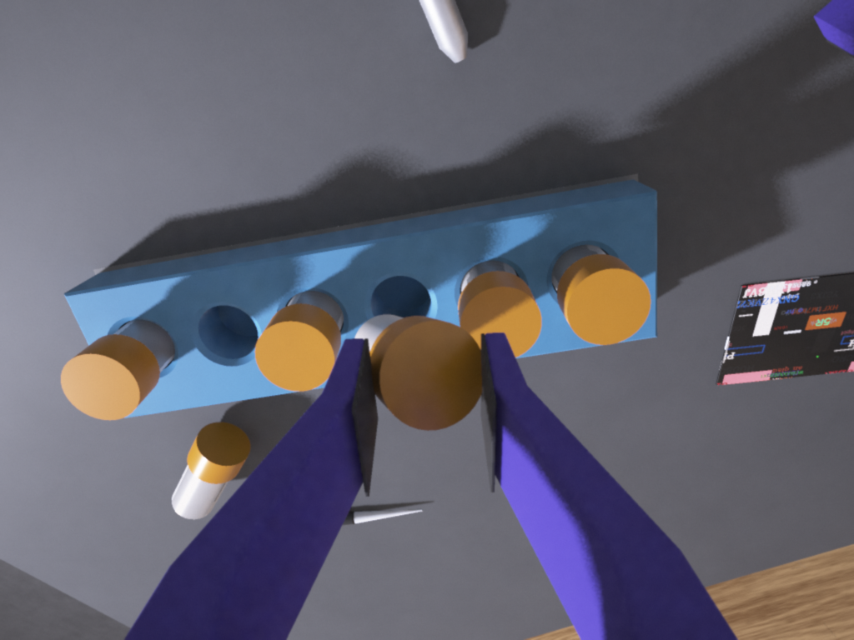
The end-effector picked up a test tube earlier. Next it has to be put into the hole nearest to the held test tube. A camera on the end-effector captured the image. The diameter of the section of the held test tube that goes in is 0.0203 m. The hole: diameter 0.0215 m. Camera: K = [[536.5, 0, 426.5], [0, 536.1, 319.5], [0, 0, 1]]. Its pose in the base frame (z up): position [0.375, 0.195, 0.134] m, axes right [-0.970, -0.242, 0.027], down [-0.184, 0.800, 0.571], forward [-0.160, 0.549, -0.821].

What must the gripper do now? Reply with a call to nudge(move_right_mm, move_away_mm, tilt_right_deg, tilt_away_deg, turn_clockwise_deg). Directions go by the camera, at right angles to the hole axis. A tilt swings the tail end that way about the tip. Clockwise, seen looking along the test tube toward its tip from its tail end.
nudge(2.9, -2.6, -14, 22, 0)
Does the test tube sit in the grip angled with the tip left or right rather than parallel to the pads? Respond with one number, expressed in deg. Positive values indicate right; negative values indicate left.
-18
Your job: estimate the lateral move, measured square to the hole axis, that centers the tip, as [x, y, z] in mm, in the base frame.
[-2.7, -2.9, -0.3]
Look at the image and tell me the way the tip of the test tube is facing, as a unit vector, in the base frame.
[0.15, 0.53, -0.84]
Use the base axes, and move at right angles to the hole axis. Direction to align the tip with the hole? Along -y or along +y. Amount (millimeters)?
-y, 2.9 mm
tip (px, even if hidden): [385, 347]
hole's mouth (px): [400, 306]
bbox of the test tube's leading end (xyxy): [356, 317, 414, 376]
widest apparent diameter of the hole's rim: 62 px
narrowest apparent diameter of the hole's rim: 56 px
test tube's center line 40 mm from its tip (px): [423, 369]
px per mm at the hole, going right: 2.9
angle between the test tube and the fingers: 31°
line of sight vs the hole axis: 23°
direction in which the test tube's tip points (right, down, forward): [-0.29, -0.08, 0.95]
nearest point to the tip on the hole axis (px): [396, 341]
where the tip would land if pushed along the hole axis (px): [391, 312]
